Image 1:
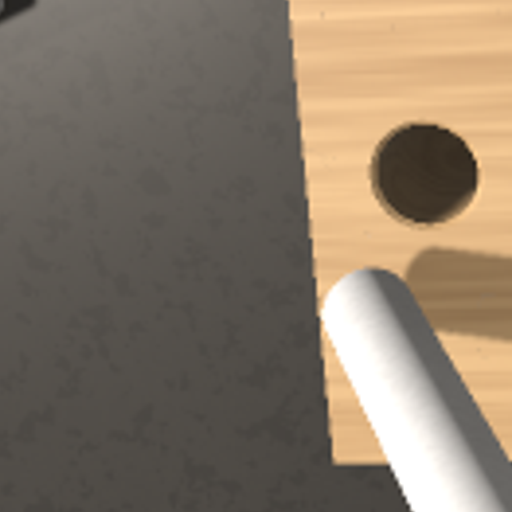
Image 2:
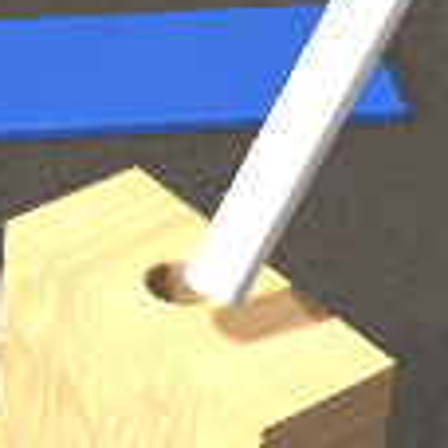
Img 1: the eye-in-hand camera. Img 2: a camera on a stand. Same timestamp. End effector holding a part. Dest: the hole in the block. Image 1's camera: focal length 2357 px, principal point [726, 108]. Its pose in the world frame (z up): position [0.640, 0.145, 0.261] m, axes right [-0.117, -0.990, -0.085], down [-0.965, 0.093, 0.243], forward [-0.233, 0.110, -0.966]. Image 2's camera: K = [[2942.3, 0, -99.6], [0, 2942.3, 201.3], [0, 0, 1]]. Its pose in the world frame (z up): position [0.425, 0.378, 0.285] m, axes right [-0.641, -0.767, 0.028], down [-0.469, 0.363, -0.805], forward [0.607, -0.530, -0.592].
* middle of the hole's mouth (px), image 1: [426, 175]
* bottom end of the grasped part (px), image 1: [368, 310]
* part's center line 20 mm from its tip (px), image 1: [426, 419]
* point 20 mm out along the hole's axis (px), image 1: [365, 254]
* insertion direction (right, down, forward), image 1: [0.08, -0.24, 0.97]
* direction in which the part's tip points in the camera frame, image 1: [-0.33, -0.29, 0.90]
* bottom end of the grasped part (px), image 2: [214, 287]
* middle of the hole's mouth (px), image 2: [182, 280]
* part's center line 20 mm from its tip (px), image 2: [301, 128]
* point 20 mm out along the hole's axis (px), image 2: [199, 130]
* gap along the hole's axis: 6.3 mm
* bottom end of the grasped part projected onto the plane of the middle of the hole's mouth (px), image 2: [208, 334]
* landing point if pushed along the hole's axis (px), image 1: [387, 284]

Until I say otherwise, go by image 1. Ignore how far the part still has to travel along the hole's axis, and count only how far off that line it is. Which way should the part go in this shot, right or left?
It should go right.

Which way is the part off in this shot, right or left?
It's off to the left.

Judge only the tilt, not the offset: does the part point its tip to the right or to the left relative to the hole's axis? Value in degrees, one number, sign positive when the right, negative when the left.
-24

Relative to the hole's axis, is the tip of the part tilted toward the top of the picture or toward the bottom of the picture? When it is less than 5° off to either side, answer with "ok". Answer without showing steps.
ok

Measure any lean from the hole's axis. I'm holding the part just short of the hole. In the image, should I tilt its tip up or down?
Down

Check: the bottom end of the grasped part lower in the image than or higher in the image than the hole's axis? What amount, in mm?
8.8 mm lower

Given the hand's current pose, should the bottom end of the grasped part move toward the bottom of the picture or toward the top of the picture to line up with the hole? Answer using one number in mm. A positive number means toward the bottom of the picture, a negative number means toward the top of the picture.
-8.8
